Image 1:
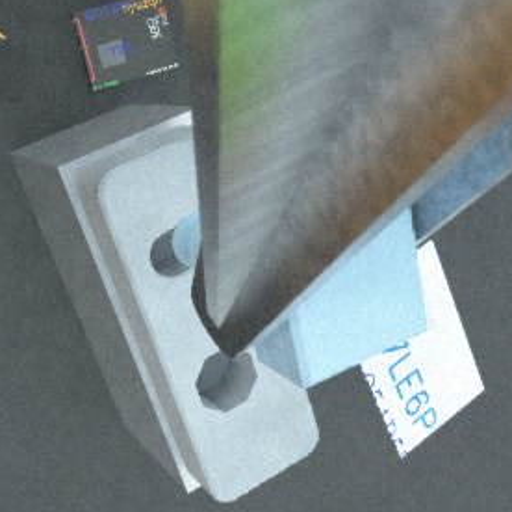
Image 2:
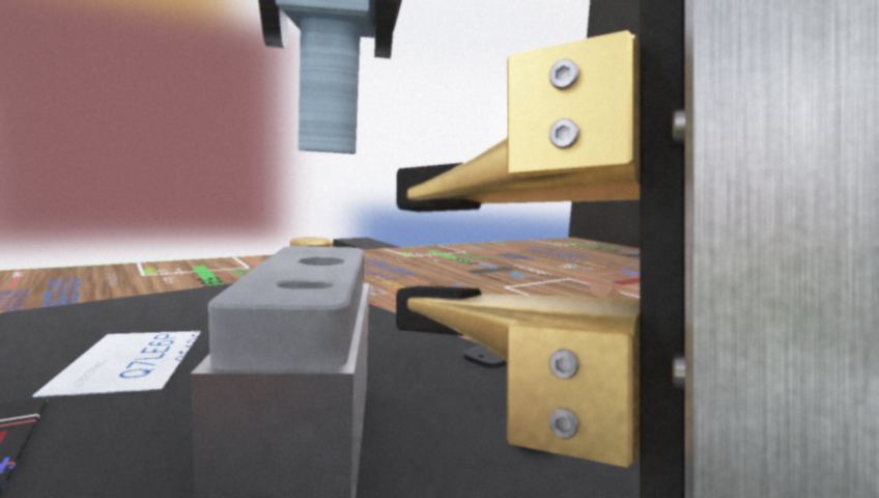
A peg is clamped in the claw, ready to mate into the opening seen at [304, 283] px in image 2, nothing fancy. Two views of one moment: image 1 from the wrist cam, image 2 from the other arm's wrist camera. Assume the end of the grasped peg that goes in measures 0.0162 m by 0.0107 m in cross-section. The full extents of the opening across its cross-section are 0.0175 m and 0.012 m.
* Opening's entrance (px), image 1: [182, 250]
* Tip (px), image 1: [208, 234]
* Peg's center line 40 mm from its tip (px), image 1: [322, 276]
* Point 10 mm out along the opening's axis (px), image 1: [199, 257]
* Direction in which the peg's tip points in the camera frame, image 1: [-0.41, -0.25, 0.88]
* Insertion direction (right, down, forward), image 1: [-0.43, -0.25, 0.87]
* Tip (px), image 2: [327, 152]
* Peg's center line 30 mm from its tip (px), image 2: [330, 40]
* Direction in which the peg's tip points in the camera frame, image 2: [-0.06, 0.98, 0.16]
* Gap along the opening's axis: 0.0419 m
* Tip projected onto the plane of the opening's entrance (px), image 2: [325, 296]
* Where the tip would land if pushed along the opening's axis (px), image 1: [132, 207]
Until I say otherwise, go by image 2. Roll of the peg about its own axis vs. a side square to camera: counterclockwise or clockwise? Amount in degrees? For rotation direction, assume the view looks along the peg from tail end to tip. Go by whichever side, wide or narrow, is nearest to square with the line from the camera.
Clockwise, 11°
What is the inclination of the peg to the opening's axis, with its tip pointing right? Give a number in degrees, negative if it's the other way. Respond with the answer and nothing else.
-1
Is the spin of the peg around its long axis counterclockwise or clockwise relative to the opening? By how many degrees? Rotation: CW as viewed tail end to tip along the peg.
Clockwise, 4°
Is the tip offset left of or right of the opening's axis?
Right
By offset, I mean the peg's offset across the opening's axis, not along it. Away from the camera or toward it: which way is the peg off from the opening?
toward
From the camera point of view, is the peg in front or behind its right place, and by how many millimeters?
In front, 16.7 mm
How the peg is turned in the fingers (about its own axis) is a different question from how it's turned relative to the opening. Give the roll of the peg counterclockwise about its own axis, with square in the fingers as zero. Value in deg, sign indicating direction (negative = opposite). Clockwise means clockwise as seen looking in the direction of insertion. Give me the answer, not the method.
-7
